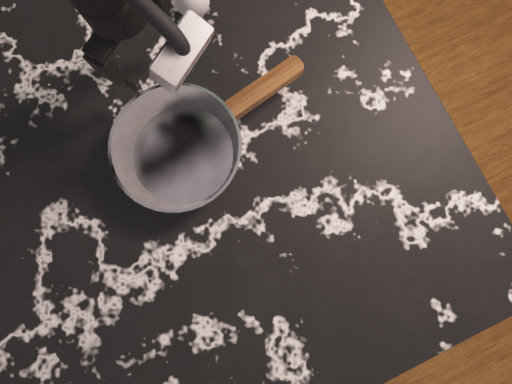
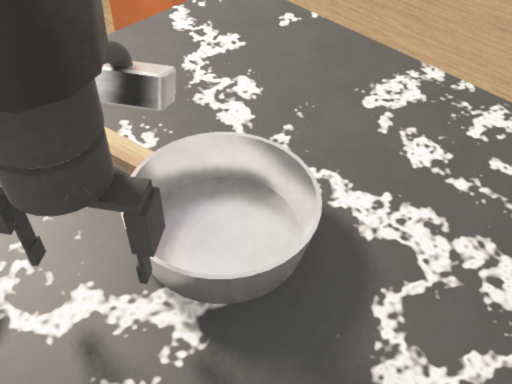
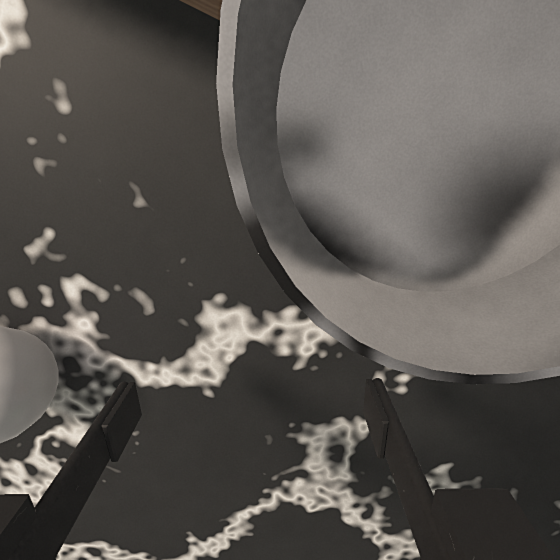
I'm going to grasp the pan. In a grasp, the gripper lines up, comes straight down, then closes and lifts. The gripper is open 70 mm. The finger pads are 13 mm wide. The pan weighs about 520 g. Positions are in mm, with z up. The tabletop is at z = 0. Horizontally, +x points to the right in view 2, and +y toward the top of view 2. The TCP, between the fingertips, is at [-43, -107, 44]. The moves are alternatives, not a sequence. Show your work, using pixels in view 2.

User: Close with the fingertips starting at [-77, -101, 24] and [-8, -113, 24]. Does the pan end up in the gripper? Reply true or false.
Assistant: Open fingertips: [50, 276] and [146, 291]
Their height above the table: 24 mm
Way in: clear.
Between the pads: nothing. They close 9 mm to the side of it.
Answer: false

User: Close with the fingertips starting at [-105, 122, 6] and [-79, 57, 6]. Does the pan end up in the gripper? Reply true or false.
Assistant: Open fingertips: [87, 103] and [100, 146]
Their height above the table: 6 mm
Way in: a finger hits the pan at [86, 117].
Answer: false

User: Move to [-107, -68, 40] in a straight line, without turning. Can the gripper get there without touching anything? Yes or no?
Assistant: Path of the gripper's tip: [91, 267] to [16, 224]
Height above the table: 44 mm to 40 mm
Nothing is in the way.
Answer: Yes

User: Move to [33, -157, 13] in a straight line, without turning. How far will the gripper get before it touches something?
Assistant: Path of the gripper's tip: [91, 267] to [202, 360]
Height above the table: 44 mm to 13 mm
Nothing is in the way.
Answer: All the way
